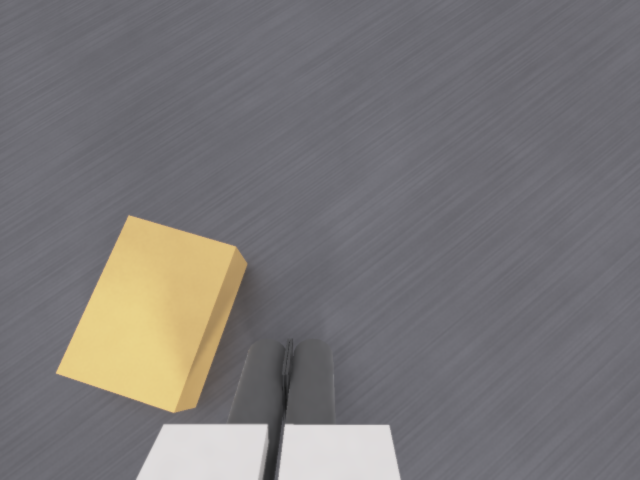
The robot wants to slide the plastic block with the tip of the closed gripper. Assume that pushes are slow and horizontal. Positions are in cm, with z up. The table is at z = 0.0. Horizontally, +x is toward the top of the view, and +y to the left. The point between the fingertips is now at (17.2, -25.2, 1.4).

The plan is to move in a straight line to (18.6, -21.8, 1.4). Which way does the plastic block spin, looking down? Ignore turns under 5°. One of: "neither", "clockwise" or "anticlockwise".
neither

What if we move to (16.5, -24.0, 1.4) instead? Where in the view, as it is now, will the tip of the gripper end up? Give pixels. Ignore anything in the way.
(249, 390)

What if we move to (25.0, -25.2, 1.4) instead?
(295, 141)

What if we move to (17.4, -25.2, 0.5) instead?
(292, 359)
